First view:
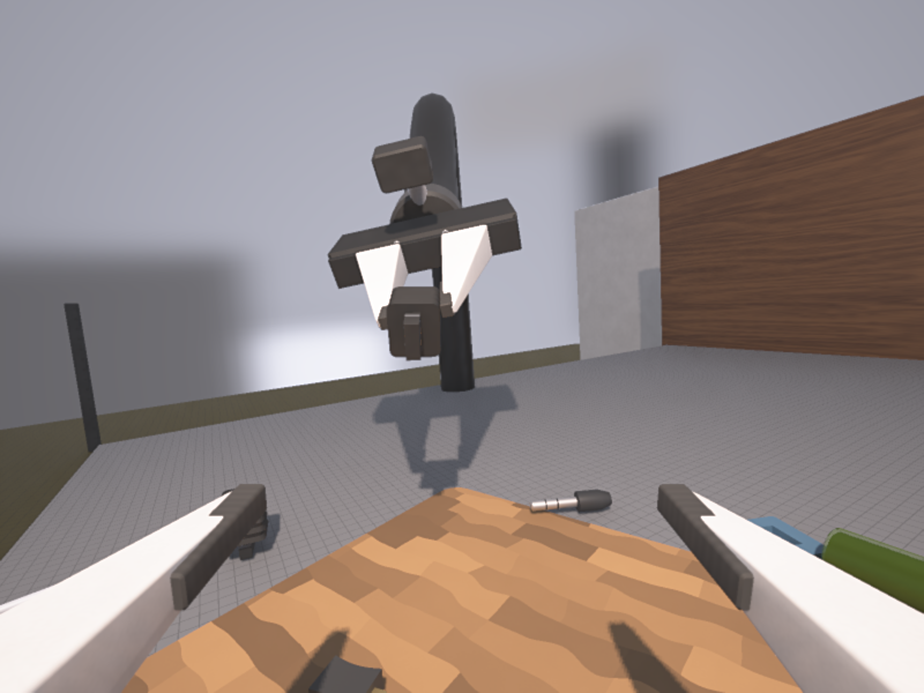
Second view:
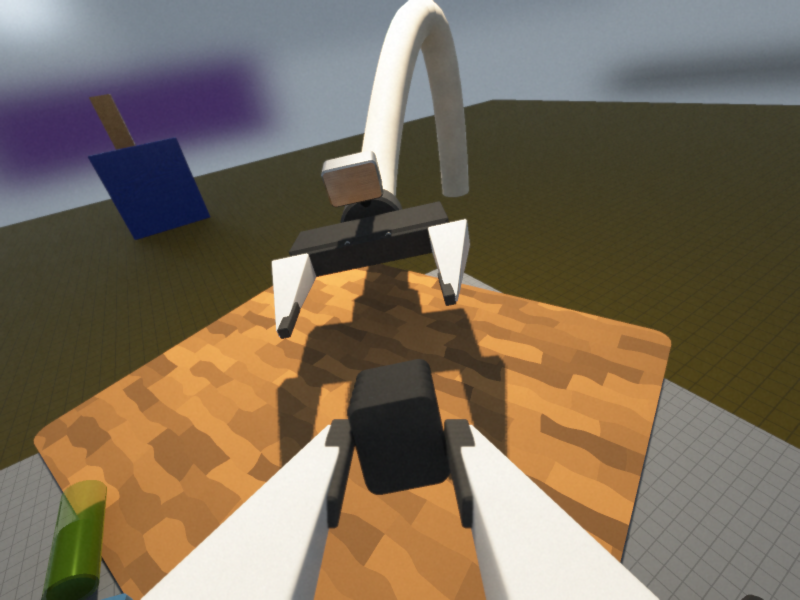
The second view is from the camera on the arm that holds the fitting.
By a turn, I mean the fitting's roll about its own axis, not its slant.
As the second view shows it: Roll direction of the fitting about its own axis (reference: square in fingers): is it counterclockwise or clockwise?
Counterclockwise
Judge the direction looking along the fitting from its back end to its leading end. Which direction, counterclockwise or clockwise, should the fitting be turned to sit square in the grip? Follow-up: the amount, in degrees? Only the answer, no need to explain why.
Clockwise, 12.2°
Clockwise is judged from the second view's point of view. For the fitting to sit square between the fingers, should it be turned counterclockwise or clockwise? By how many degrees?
Clockwise, 12.2°
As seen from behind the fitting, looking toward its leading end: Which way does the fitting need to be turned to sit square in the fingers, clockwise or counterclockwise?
Clockwise
